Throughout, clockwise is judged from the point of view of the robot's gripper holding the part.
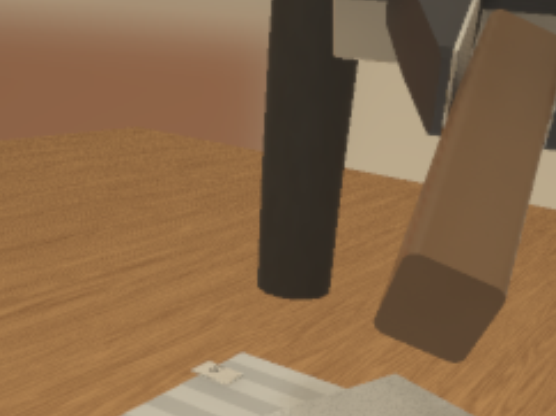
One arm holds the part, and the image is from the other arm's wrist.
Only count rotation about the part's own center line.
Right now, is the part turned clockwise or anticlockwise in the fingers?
anticlockwise
